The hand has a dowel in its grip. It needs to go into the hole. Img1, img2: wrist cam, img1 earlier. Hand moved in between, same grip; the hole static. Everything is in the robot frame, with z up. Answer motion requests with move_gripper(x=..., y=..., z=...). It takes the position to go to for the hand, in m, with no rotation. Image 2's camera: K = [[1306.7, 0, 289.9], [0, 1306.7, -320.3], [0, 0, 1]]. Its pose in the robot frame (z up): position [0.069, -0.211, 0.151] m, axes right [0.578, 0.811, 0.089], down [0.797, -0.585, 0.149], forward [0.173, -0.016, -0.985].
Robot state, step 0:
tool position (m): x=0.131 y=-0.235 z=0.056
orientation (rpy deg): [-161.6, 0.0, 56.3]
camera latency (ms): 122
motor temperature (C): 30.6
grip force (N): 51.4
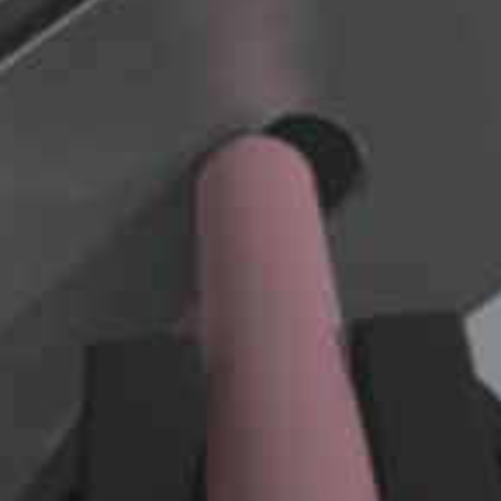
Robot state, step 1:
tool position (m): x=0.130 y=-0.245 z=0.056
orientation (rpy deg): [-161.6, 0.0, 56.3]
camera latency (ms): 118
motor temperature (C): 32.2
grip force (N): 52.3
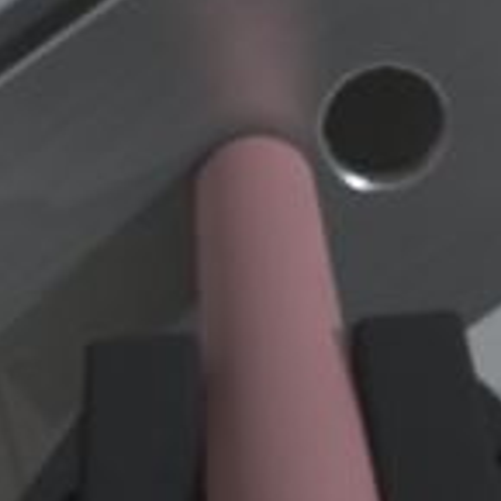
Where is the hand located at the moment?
x=0.130 y=-0.245 z=0.056
